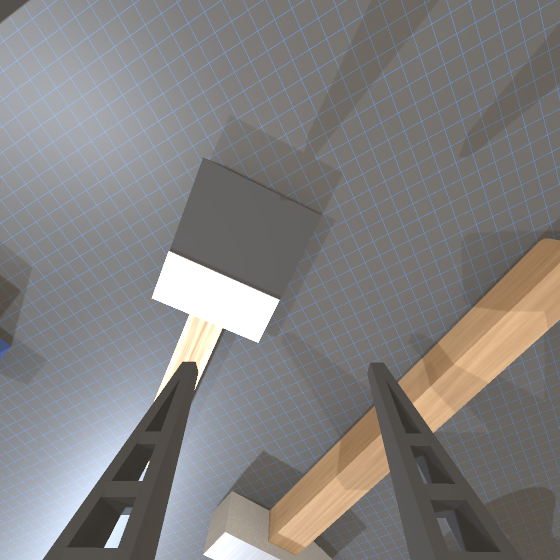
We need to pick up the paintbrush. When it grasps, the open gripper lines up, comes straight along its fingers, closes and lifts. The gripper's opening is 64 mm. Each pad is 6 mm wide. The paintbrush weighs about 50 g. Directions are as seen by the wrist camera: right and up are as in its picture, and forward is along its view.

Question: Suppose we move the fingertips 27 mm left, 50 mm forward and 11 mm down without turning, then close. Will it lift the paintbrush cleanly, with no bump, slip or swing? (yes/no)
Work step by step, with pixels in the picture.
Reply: Open fingertips: (173, 359) and (291, 359)
Their height above the table: 9 mm
Way in: a finger hits the paintbrush at (166, 369).
Answer: no
